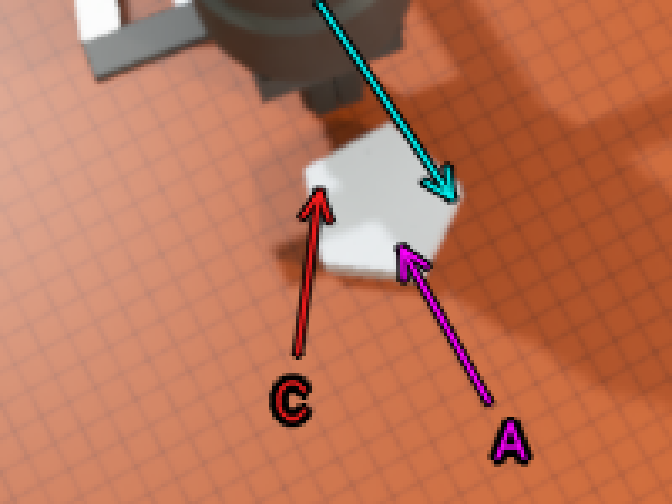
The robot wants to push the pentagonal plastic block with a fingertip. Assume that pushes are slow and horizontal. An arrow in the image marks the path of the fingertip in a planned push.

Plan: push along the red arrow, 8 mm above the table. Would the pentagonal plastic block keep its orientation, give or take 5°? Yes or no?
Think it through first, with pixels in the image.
The push goes from (297, 354) to (319, 192).
In the image, it goes mostly up.
The center of mass is at (380, 208).
The push's line passes left of the center of mass.
Pushing up, left of the center of mass, turns it clockwise.
Answer: No
